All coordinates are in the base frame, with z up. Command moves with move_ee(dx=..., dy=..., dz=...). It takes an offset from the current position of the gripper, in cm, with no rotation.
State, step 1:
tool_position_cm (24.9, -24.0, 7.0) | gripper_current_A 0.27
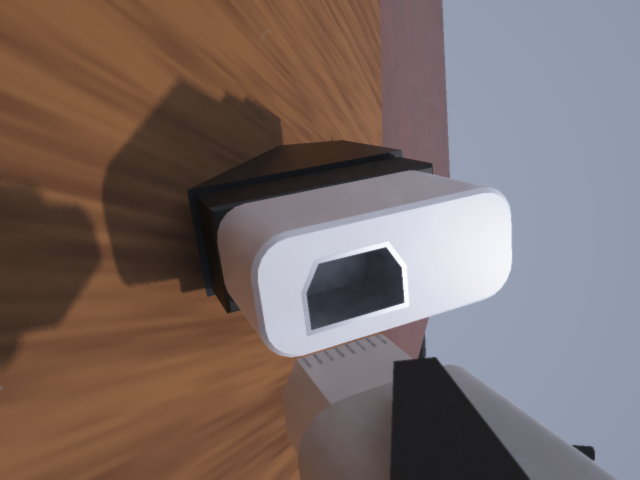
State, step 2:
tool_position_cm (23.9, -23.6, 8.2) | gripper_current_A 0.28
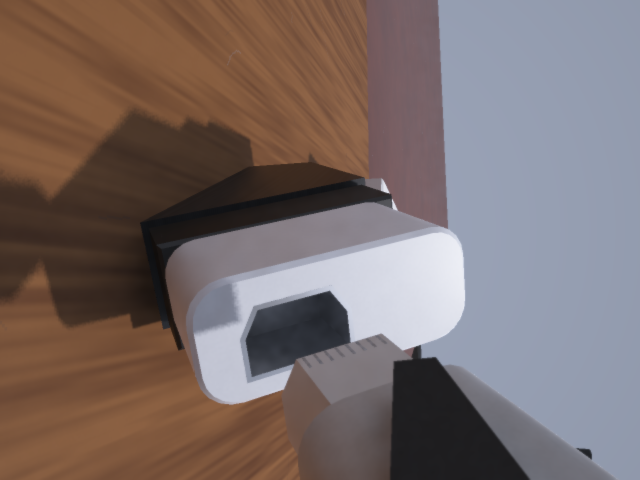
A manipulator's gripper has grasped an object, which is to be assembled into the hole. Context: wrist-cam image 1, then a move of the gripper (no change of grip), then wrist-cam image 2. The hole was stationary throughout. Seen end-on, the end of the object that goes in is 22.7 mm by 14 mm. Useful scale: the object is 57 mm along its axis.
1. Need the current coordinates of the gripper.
(23.9, -23.6, 8.2)
